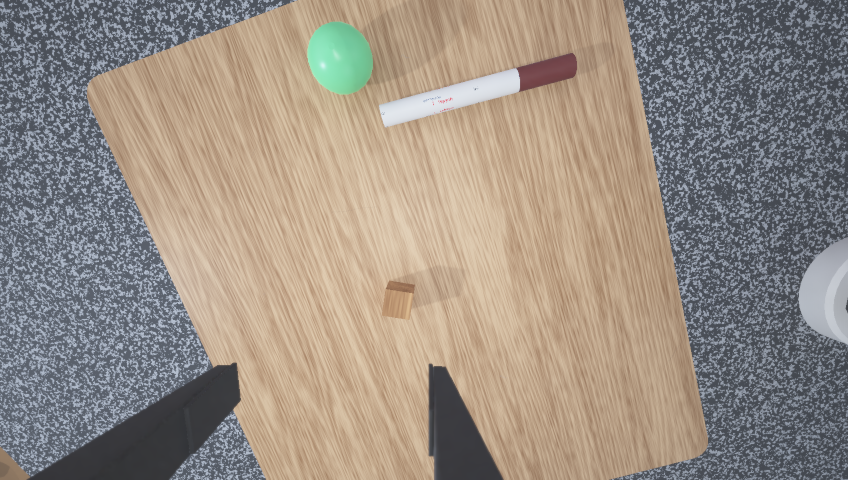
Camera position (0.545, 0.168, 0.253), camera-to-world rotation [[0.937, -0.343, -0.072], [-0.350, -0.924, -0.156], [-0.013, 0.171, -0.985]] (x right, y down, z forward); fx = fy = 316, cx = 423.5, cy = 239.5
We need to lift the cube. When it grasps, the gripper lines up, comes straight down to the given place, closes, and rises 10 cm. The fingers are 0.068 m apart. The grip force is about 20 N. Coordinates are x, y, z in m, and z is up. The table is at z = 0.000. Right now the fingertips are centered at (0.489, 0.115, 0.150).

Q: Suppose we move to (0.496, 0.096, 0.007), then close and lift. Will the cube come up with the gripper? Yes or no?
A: Yes

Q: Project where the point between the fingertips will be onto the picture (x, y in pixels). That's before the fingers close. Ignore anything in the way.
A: (402, 290)

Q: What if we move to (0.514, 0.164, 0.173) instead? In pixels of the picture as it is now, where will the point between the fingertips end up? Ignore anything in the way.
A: (317, 241)

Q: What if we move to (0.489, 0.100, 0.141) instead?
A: (355, 400)

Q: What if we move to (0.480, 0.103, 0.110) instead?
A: (348, 358)

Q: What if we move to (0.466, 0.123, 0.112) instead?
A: (305, 332)

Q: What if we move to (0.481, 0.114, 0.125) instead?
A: (333, 353)

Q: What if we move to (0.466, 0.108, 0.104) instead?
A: (323, 351)
